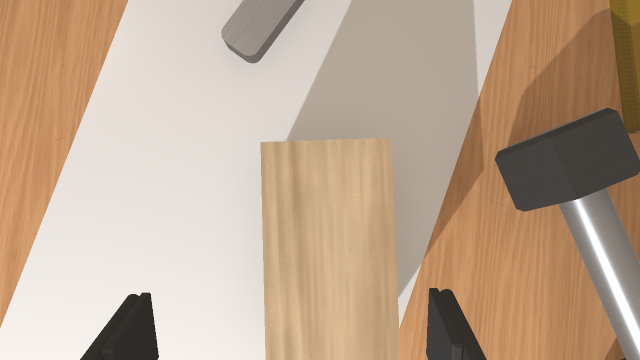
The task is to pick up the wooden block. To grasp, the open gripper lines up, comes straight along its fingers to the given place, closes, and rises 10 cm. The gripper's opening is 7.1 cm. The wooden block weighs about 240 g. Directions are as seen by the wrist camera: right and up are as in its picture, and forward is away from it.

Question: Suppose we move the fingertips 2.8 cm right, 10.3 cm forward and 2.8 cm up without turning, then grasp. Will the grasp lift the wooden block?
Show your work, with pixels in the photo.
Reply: Open fingertips: [288, 201] and [439, 199]
Their height above the table: 5.6 cm
Way in: a finger hits the wooden block at [284, 237].
Answer: No

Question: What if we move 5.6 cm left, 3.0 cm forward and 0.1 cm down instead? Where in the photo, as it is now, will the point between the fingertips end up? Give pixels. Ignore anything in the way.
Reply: [123, 298]
